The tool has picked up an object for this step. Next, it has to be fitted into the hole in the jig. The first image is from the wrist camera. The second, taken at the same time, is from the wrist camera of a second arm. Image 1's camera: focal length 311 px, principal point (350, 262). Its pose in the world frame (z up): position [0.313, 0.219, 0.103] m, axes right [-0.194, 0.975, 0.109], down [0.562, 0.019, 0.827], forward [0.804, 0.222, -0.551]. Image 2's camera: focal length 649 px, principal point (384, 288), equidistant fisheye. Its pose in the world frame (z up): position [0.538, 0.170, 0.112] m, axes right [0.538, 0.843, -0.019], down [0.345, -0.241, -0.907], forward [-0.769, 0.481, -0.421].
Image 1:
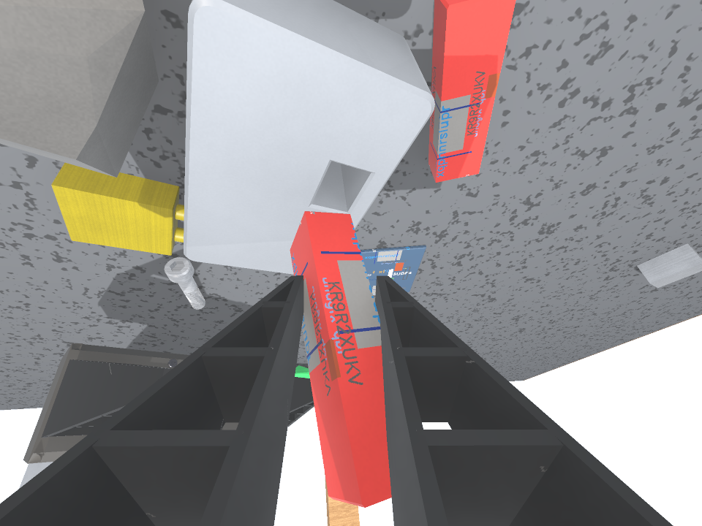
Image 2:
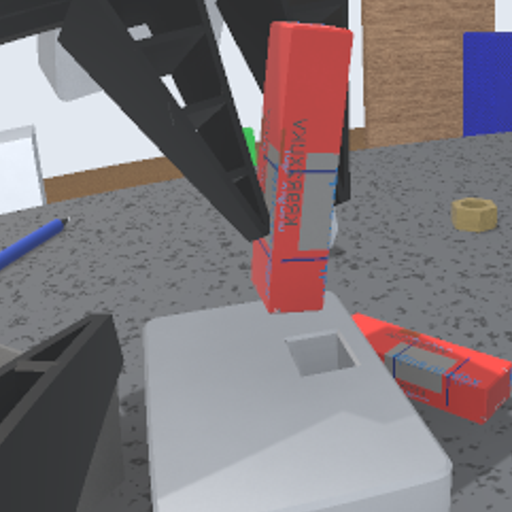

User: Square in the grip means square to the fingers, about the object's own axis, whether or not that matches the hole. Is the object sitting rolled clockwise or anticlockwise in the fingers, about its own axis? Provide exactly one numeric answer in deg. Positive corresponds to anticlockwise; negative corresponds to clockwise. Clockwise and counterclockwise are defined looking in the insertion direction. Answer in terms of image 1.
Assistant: -21
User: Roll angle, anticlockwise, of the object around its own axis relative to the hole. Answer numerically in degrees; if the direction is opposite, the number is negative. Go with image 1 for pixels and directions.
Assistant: 3
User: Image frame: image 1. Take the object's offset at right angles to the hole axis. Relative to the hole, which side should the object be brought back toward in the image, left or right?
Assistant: Right
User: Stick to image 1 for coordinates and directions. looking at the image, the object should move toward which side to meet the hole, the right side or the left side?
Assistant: the right side
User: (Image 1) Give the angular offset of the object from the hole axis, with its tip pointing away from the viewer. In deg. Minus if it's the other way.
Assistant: -6
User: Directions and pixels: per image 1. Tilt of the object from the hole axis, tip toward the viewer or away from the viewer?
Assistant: Toward
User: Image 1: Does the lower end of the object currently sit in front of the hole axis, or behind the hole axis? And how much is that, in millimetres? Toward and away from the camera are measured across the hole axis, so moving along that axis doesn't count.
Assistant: In front, 2.2 mm
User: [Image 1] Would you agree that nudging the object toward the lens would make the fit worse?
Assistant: Yes
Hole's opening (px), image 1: (340, 190)
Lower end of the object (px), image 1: (318, 231)
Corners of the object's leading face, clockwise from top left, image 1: (306, 211), (346, 213), (328, 247), (292, 246)
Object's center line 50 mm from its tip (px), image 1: (352, 391)
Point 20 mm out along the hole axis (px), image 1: (345, 232)
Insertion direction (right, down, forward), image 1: [-0.11, -0.83, 0.55]
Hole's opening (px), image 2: (320, 351)
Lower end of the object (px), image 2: (285, 296)
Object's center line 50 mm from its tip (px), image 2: (301, 111)
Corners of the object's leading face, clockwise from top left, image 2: (254, 282), (298, 280), (319, 310), (270, 313)
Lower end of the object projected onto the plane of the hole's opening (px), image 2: (291, 359)
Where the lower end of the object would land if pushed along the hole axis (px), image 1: (315, 188)
